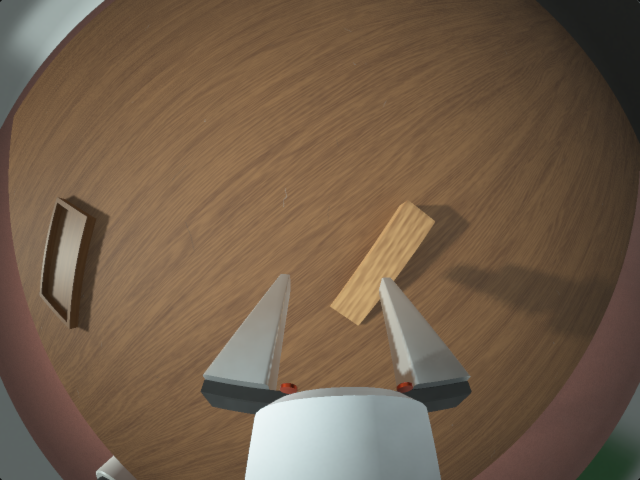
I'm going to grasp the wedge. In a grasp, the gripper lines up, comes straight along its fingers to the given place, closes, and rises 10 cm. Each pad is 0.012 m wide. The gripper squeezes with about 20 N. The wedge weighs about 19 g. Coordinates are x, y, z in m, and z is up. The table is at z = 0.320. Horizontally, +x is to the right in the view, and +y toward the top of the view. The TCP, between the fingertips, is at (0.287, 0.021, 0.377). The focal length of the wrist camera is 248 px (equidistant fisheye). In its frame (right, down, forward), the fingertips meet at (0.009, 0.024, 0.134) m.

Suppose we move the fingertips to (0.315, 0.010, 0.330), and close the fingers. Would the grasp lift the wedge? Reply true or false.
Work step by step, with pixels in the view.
Open fingertips: (336, 290) and (401, 291)
Their height above the table: 0.010 m
Way in: clear.
The fingers overlap it by 0.001 m from their tips.
They meet a corner or a slope.
That's too steep for friction to hold.
Answer: false

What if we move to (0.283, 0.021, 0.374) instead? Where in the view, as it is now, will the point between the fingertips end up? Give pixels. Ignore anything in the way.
(328, 283)

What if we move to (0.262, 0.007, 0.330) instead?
(298, 295)

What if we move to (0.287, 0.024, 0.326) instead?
(331, 272)

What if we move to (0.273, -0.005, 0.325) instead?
(313, 310)
